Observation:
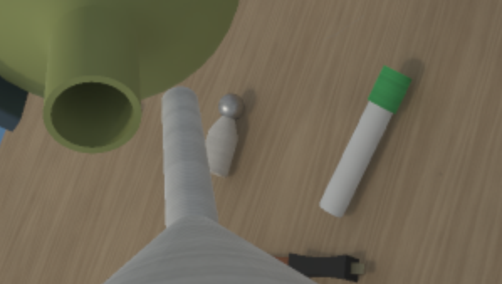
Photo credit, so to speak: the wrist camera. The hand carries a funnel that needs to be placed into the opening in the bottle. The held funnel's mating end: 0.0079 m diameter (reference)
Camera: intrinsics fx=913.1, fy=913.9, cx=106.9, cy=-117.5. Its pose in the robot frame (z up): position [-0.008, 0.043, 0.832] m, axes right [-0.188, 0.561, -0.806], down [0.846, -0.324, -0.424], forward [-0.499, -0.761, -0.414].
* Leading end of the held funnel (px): (179, 101)
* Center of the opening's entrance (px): (92, 115)
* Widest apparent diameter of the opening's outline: 83 px
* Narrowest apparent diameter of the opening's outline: 65 px
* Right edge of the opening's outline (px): (133, 113)
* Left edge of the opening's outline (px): (50, 116)
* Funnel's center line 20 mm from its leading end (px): (188, 185)
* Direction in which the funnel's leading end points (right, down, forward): [0.01, -0.44, 0.90]
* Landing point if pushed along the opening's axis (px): (179, 93)
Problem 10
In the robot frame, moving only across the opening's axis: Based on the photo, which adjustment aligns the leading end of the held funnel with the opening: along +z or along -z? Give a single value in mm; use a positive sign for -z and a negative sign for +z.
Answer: -10
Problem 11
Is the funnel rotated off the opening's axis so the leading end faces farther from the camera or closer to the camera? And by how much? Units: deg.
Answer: 0 deg
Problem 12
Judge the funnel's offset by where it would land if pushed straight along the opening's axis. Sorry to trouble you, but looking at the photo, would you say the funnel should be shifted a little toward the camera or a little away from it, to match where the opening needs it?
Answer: away
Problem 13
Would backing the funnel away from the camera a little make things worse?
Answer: No
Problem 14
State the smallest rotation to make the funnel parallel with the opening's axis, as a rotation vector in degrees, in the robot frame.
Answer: [0, 0, 0]
